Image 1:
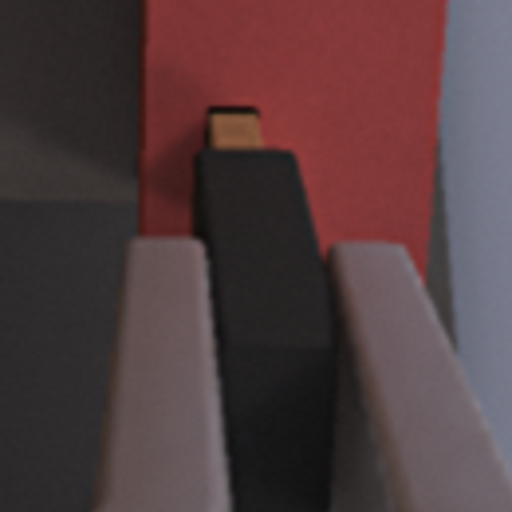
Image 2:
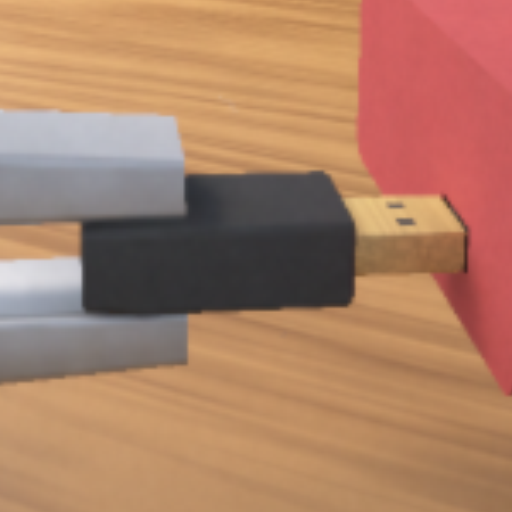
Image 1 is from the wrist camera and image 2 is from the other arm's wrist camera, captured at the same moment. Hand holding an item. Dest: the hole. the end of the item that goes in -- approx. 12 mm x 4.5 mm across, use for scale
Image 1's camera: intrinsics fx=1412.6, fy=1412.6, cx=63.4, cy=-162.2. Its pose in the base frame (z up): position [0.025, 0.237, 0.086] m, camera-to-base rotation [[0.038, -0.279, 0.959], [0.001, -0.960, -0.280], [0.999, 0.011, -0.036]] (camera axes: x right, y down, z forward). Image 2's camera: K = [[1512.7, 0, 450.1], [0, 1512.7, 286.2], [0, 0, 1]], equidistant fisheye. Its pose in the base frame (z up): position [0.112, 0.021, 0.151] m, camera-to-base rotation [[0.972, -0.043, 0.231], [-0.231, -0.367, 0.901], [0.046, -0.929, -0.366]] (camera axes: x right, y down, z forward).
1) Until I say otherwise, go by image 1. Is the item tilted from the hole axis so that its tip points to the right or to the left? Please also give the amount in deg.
0°
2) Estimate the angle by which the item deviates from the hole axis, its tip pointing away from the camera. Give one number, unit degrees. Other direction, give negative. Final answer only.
-1
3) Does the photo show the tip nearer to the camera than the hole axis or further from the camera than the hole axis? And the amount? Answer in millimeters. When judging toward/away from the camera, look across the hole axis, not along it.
0.2 mm further
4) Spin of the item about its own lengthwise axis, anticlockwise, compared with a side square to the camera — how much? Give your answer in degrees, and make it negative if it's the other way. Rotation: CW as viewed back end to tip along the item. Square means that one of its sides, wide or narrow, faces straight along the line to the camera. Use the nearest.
-10
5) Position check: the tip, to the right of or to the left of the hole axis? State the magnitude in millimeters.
0.1 mm left
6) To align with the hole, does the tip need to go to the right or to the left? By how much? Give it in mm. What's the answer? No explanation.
0.1 mm right
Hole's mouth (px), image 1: (230, 165)
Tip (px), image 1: (230, 167)
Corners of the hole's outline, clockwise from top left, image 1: (206, 106), (259, 107), (254, 222), (202, 221)
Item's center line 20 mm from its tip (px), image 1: (250, 288)
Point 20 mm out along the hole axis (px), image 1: (248, 283)
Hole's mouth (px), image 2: (453, 231)
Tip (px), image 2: (452, 232)
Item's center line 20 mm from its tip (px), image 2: (264, 238)
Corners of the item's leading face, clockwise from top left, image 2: (440, 194), (467, 231), (465, 272), (438, 233)
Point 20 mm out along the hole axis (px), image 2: (265, 238)
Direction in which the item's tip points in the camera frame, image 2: [0.97, -0.04, 0.24]
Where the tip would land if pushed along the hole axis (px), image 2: (454, 232)
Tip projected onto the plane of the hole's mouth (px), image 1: (230, 166)
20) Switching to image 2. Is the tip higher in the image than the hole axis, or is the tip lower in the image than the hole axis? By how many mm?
0.1 mm lower
